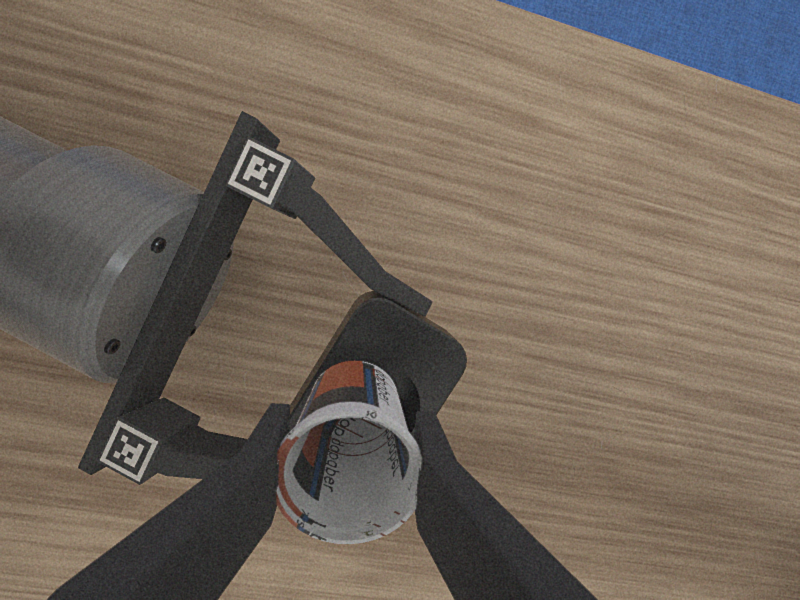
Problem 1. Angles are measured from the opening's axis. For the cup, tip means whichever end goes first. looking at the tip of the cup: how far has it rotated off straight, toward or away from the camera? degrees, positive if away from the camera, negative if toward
-6°

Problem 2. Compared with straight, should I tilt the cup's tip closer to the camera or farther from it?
Farther from the camera.

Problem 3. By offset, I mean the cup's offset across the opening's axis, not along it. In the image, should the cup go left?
No

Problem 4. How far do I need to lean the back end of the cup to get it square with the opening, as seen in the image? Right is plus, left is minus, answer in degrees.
4°

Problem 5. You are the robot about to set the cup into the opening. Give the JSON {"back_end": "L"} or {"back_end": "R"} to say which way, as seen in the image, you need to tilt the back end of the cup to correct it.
{"back_end": "R"}

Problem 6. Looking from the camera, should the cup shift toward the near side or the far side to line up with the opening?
Far side
